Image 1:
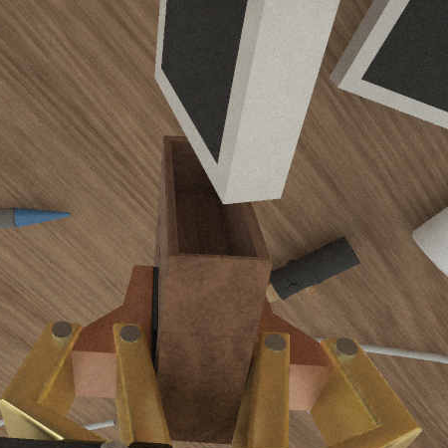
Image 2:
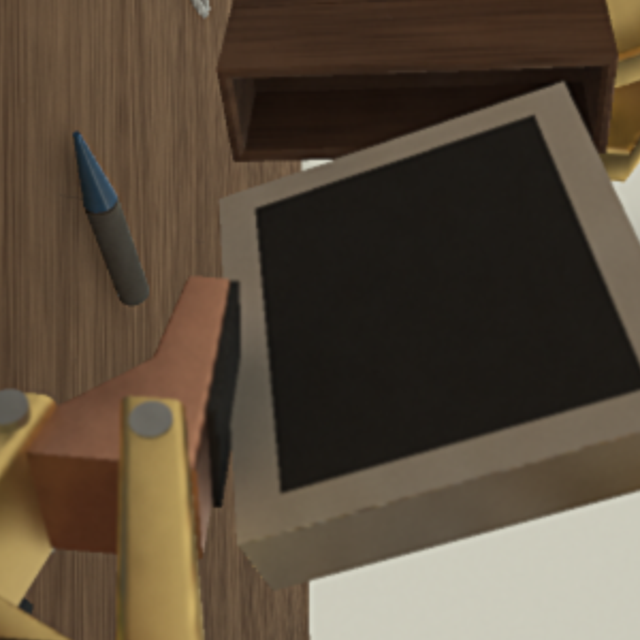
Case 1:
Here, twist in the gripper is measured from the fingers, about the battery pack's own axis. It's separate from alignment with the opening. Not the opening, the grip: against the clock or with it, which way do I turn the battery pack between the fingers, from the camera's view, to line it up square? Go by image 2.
with
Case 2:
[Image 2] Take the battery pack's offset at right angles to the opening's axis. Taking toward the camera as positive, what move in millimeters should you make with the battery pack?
1.1 mm
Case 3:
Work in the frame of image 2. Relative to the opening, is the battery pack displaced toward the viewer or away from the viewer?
Away from the viewer
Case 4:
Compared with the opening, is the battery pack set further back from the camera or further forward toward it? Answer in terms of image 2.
Further back
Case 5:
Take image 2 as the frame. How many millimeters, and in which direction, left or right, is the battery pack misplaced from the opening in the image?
2.6 mm, left
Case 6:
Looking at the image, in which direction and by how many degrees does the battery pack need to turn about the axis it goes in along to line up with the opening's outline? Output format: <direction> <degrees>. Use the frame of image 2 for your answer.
clockwise 14
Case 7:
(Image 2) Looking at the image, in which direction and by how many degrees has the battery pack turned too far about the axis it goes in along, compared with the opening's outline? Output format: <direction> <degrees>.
counterclockwise 14
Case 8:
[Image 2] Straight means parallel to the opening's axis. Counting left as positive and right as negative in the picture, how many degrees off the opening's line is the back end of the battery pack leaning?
-10°
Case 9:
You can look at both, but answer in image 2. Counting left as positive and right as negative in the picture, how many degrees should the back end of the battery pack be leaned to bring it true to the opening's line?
10°
